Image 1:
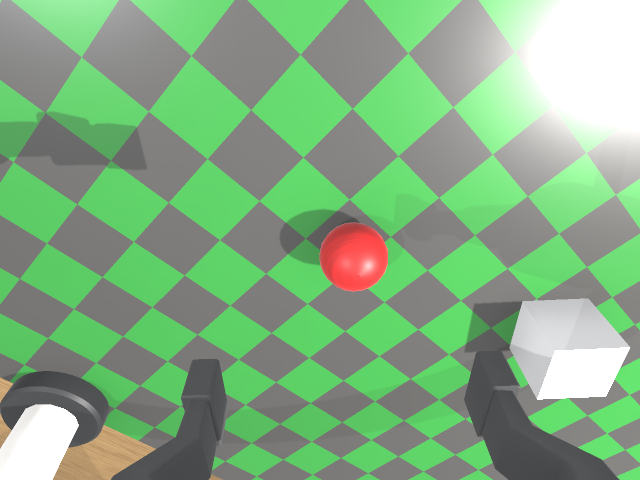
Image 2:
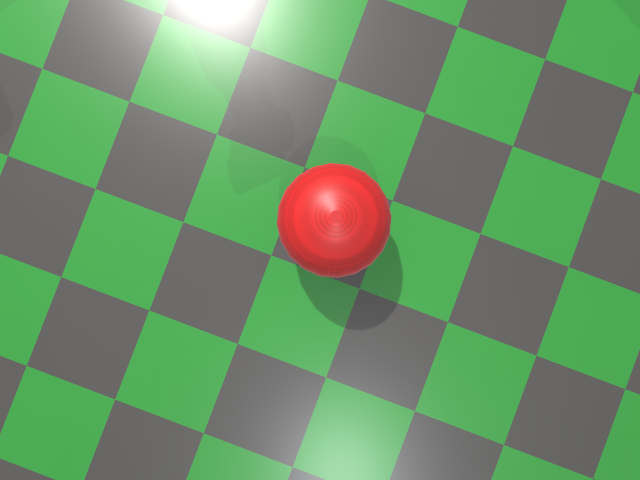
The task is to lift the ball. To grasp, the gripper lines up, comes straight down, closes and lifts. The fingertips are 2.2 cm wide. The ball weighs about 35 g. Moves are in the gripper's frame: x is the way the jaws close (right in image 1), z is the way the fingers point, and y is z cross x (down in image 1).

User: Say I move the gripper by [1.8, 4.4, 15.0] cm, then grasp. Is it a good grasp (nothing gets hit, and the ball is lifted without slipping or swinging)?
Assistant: Yes

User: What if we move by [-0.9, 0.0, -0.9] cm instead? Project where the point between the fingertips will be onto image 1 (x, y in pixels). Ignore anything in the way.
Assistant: [322, 403]

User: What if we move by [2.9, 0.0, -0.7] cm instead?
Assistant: [438, 396]

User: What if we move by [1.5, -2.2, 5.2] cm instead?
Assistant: [374, 241]

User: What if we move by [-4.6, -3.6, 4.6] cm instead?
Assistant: [217, 222]

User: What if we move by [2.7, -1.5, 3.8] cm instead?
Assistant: [410, 274]

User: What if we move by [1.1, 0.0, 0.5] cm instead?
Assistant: [379, 368]

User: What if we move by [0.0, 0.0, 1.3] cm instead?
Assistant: [344, 350]
